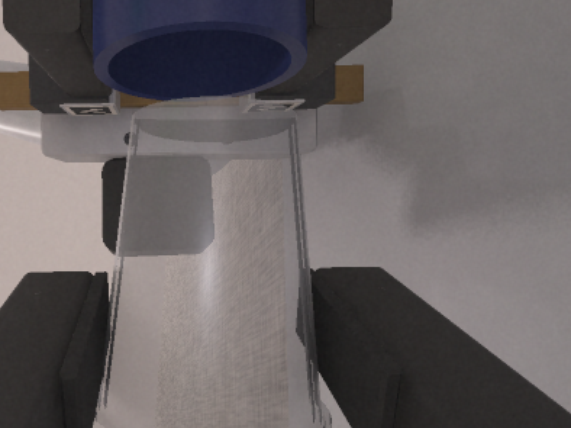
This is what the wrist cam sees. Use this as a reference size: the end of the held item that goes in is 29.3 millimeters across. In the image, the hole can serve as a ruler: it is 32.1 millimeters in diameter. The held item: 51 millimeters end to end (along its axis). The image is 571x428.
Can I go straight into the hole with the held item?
Not yet. Swing the held item's back end 2 deg right, pivoting on its leading end. Shift the held item 2.4 mm left and 1.5 mm towards the camera. Then guide it straight in.
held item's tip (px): (212, 121)
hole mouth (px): (197, 70)
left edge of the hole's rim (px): (110, 75)
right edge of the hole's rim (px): (289, 65)
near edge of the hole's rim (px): (195, 30)
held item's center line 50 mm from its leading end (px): (206, 402)
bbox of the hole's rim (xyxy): [107, 29, 291, 98]
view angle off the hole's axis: 70 deg
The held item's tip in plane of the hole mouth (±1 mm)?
no
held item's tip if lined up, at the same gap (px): (198, 120)
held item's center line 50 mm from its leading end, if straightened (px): (218, 402)
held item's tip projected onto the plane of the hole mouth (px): (211, 72)
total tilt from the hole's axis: 2 deg
